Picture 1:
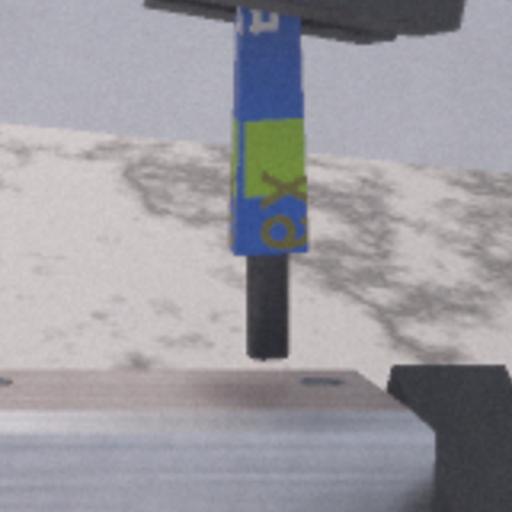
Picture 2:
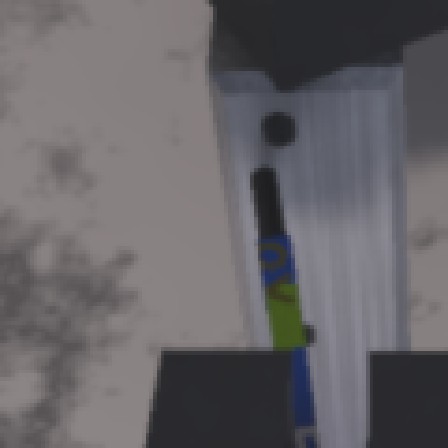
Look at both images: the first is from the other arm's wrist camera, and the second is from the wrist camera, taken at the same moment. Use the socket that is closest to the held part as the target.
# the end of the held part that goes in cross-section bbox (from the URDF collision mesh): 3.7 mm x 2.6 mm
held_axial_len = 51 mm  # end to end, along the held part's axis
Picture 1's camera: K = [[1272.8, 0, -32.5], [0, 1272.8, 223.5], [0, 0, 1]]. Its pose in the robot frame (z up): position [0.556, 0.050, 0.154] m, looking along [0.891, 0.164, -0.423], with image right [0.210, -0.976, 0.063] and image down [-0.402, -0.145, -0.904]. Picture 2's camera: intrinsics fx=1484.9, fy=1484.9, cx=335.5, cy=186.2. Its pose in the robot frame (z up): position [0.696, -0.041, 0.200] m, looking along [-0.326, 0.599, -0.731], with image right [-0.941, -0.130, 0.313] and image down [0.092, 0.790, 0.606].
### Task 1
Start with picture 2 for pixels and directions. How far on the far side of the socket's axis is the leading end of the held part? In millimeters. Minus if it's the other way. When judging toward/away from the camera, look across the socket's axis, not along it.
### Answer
4.5
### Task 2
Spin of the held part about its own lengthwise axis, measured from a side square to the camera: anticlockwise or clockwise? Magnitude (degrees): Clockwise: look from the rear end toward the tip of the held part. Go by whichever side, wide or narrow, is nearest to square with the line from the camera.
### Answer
Can't tell exactly from this view: probably between 8 degrees clockwise and 22 degrees anticlockwise. I'd look again from closer, or from another side.
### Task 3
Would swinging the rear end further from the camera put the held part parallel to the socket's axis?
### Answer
no
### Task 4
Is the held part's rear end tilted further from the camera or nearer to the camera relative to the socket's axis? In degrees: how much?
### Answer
further, 2 degrees
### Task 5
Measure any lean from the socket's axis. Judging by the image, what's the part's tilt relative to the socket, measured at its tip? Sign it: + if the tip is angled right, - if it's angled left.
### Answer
-9°
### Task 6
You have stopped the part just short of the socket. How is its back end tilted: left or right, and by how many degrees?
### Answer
Right, 9°
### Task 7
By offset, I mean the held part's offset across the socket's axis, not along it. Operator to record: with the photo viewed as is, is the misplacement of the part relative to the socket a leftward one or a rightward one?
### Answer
Leftward
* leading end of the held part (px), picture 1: [268, 355]
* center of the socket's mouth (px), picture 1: [321, 381]
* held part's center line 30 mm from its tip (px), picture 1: [267, 14]
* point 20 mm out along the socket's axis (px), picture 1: [328, 153]
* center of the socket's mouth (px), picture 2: [279, 129]
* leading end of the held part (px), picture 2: [263, 179]
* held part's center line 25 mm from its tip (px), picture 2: [297, 404]
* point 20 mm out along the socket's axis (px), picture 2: [270, 295]
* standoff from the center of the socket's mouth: 2.0 mm
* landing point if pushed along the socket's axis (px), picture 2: [264, 164]
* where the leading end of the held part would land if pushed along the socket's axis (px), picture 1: [267, 377]
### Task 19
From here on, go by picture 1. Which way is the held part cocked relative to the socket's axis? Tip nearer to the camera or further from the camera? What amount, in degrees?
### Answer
further, 9 degrees
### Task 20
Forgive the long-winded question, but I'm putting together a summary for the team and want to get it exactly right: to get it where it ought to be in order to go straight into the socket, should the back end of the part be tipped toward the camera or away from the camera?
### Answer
Away
